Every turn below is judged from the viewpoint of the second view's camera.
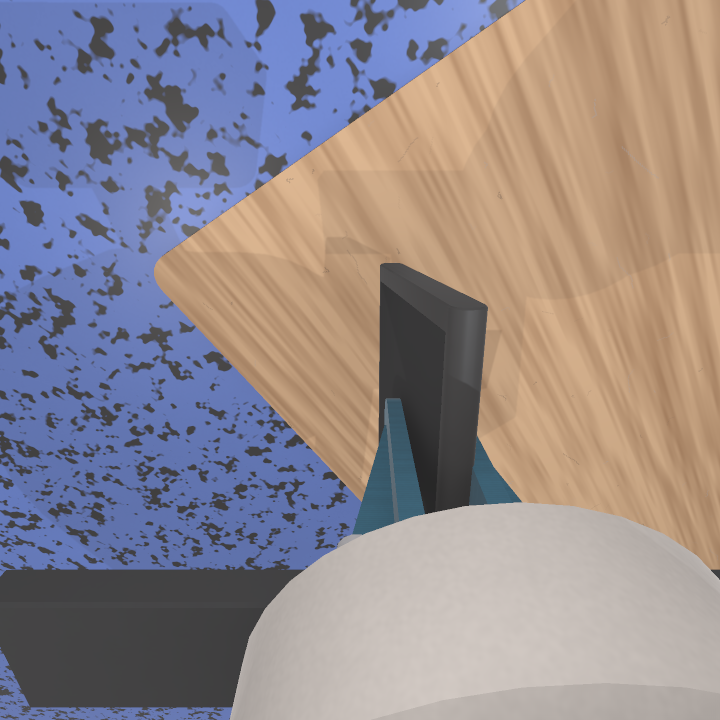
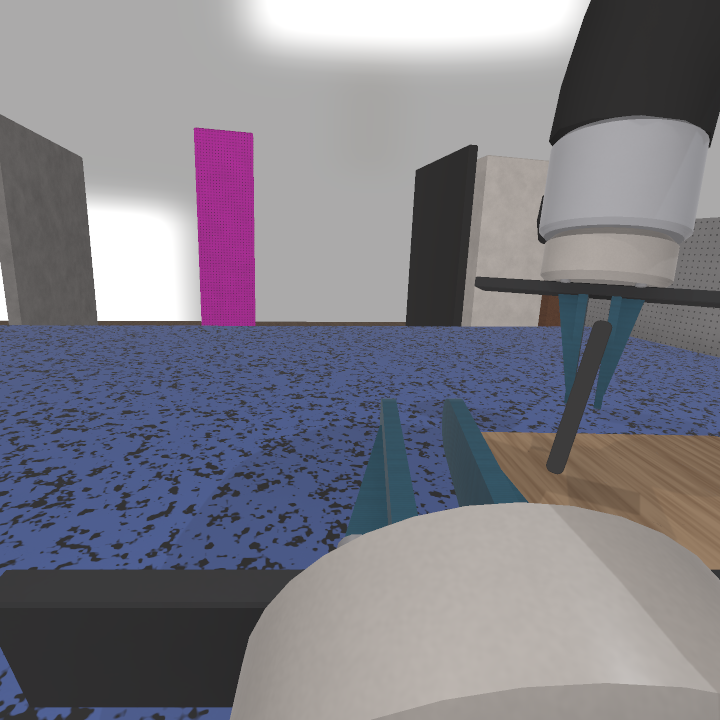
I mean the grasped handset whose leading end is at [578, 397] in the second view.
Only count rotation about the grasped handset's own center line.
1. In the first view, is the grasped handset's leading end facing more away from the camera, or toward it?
away
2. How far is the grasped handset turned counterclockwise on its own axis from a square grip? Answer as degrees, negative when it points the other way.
-8
